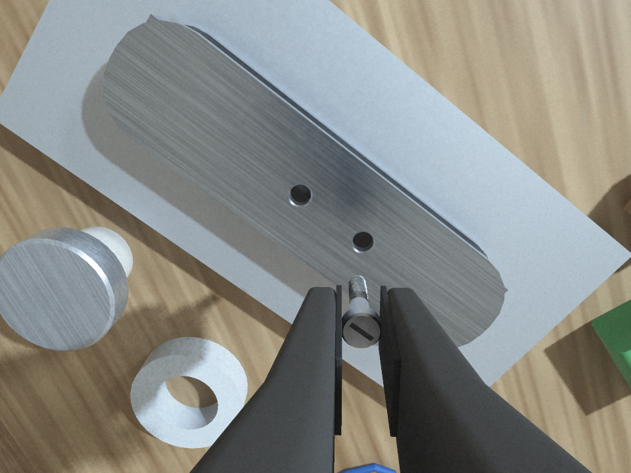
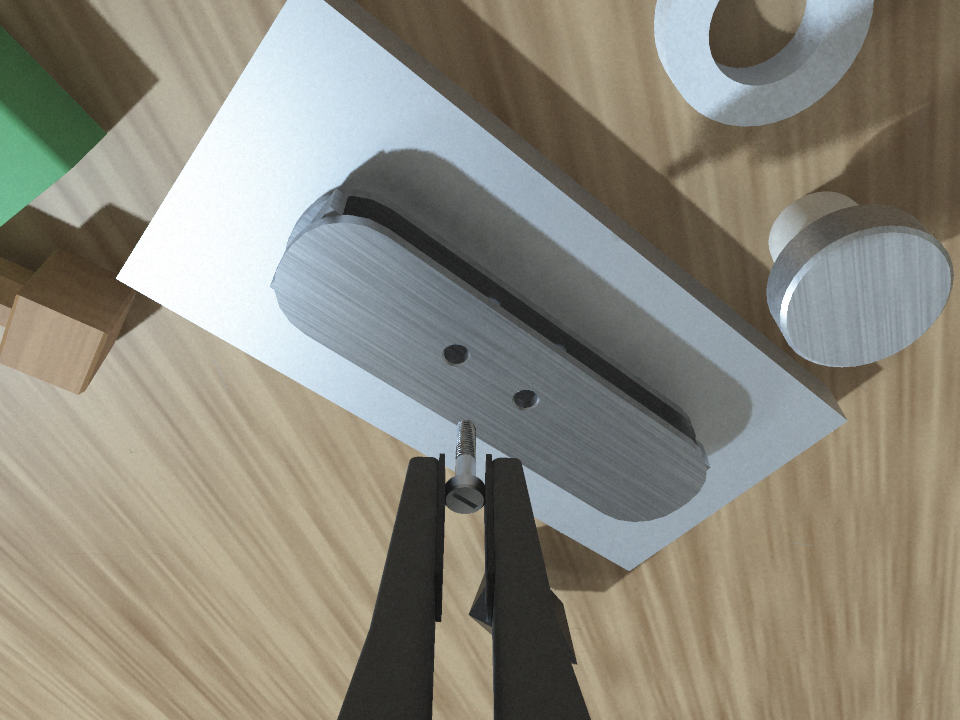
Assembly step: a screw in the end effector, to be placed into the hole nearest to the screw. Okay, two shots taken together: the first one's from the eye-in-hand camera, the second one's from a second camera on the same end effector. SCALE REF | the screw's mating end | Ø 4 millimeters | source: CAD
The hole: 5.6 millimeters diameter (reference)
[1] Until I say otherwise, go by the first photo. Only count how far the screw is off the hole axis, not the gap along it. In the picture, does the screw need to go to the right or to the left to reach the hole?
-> It needs to go to the right.
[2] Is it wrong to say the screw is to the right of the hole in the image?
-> Yes
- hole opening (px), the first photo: (363, 242)
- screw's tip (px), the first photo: (357, 282)
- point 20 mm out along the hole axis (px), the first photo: (366, 272)
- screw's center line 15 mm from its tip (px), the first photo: (360, 316)
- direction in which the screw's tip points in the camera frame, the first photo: [0.04, -0.37, 0.93]
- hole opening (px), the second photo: (456, 355)
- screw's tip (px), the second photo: (466, 426)
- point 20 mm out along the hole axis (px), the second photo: (455, 412)
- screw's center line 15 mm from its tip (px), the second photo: (465, 479)
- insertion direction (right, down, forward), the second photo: [-0.01, -0.61, 0.79]
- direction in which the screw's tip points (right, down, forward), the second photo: [0.00, -0.59, 0.81]
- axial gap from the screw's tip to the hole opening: 24.8 mm
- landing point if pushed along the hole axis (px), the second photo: (466, 353)
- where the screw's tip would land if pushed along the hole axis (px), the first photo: (354, 244)
